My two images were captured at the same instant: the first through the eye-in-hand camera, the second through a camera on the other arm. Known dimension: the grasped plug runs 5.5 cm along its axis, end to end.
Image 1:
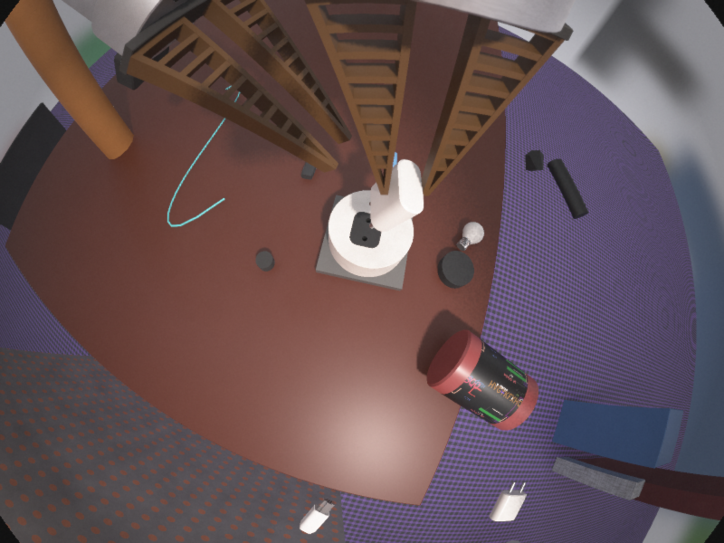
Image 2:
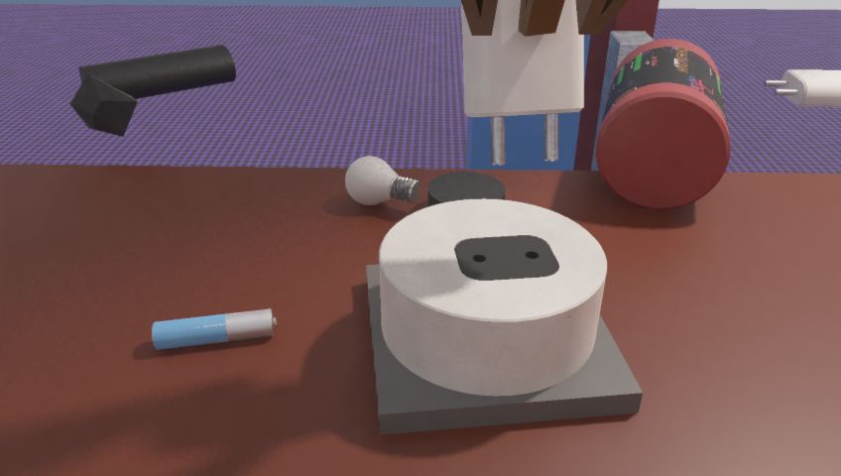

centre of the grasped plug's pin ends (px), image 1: (371, 215)
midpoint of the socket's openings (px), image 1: (366, 229)
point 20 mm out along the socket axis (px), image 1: (369, 219)
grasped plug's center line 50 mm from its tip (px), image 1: (407, 188)
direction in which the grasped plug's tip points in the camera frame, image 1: [-0.44, 0.18, 0.88]
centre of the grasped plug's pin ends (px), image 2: (525, 162)
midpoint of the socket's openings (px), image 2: (505, 256)
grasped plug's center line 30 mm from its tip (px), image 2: (523, 68)
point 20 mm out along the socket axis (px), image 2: (509, 206)
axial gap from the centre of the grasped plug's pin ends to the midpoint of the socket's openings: 36.3 mm
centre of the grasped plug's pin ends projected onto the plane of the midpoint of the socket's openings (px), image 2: (517, 256)
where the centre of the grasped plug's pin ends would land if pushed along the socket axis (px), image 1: (365, 233)

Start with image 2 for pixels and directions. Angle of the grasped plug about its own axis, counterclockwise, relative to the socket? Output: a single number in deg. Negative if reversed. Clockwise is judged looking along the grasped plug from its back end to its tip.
12

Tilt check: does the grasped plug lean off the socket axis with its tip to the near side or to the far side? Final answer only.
near side

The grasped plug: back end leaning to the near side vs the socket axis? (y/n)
no

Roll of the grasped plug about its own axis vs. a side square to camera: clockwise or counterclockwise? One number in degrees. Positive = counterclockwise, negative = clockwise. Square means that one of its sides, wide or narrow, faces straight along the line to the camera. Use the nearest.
26

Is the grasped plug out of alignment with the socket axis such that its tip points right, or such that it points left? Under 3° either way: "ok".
right

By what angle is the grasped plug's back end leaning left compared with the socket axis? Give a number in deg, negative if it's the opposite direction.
5

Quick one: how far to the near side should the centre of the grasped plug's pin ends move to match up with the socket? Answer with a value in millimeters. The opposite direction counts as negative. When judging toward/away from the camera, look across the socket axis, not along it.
0.9

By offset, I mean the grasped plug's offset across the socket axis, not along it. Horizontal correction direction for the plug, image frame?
left

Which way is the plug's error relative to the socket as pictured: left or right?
Right

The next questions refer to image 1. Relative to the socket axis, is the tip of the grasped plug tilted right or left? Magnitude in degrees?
left, 20°
